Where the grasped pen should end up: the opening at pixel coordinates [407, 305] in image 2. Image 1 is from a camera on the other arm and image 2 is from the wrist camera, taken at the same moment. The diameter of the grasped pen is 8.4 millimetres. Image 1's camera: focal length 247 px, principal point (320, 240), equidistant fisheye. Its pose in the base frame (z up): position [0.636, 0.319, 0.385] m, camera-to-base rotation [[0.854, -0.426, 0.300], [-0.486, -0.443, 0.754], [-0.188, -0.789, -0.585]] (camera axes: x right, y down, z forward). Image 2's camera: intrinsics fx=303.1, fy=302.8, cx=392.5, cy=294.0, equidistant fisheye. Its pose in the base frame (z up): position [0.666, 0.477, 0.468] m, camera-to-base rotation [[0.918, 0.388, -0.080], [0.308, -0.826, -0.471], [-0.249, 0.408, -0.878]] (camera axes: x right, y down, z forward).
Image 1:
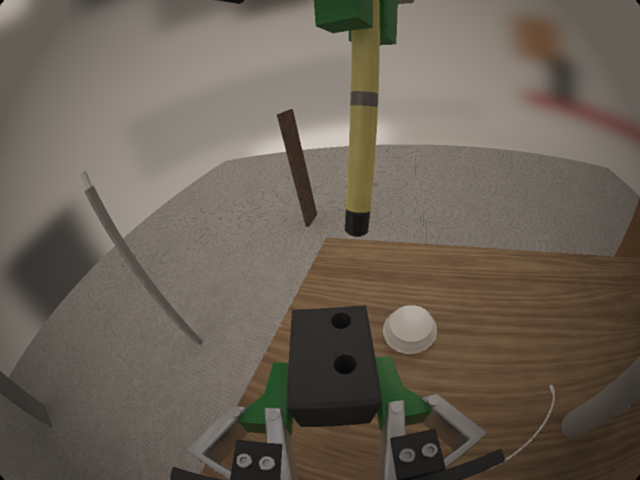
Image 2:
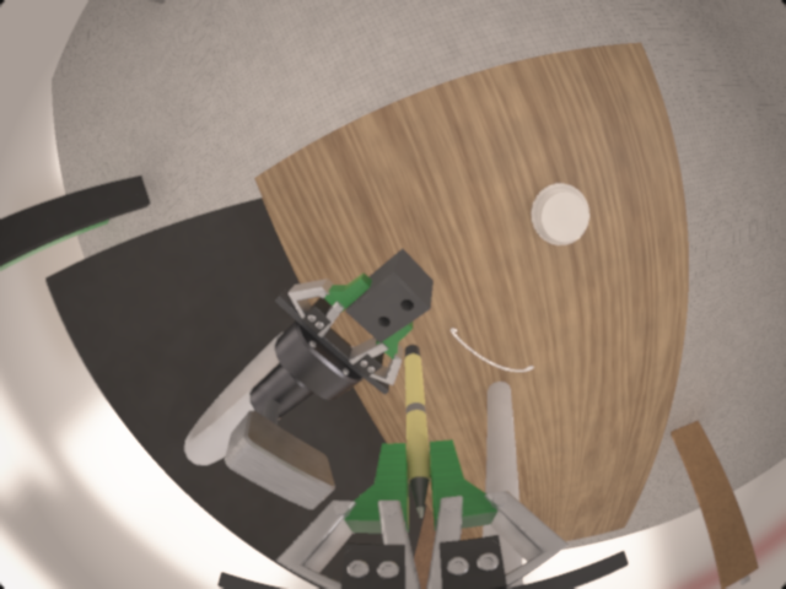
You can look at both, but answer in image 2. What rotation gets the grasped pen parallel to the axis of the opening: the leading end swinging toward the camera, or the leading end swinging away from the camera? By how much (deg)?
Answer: Toward, 4°
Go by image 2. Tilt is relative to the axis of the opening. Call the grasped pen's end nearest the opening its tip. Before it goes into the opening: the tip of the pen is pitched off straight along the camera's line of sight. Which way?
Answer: Away from the lens
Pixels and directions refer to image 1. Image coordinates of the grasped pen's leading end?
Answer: (356, 232)
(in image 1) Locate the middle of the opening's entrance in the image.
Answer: (341, 320)
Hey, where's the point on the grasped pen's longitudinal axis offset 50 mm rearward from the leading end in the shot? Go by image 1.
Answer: (364, 82)
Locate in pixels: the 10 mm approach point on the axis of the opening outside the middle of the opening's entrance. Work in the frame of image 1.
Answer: (341, 307)
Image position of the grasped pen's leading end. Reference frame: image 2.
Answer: (412, 349)
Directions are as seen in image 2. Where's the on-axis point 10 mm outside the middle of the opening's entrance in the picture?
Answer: (405, 313)
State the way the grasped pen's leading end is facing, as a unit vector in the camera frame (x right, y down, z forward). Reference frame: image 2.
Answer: [0.01, -0.47, 0.88]
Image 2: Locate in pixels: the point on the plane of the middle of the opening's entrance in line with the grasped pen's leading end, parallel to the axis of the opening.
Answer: (419, 306)
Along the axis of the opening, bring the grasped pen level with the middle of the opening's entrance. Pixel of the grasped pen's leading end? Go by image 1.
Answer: (352, 309)
